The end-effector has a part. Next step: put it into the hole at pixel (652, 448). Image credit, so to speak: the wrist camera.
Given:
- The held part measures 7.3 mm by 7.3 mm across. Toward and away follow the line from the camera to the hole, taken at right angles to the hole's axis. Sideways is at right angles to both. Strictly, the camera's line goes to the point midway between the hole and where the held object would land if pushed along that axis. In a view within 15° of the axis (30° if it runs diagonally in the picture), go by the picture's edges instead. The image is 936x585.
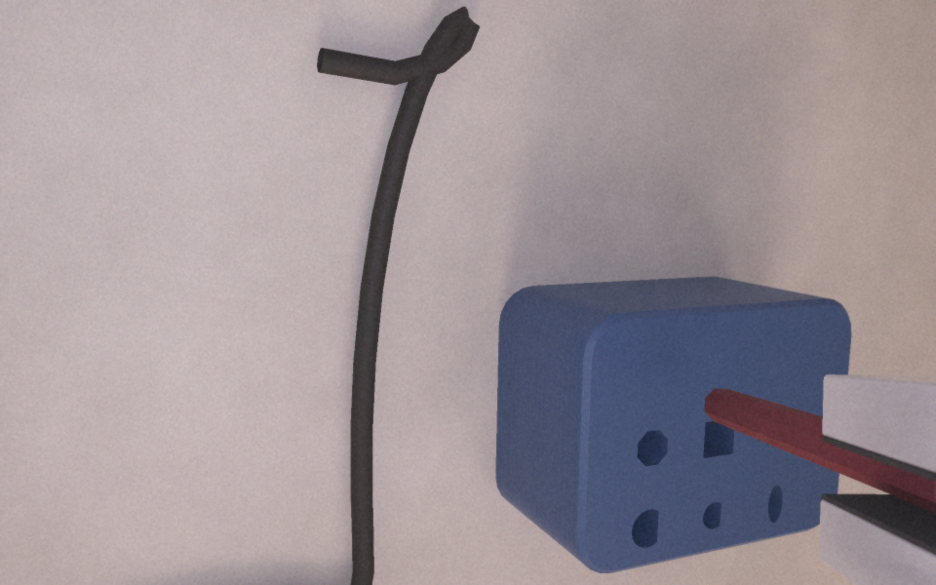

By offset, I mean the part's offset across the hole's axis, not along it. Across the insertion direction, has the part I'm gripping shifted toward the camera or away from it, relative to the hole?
It has shifted away from the camera.
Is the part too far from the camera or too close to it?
Too far from the camera, by 3.7 mm.
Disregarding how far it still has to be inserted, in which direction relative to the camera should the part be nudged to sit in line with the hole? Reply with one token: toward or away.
toward
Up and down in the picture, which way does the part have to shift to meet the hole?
Down
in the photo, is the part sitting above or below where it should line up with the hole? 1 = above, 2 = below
1
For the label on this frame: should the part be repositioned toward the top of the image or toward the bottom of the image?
Bottom
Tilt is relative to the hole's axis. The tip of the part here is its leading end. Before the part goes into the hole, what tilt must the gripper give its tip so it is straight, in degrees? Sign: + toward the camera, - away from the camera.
+22°
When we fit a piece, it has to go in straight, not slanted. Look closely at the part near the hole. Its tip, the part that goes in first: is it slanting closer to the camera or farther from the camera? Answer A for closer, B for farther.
B
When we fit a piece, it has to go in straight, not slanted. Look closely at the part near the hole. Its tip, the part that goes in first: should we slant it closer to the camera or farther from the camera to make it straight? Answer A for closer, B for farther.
A
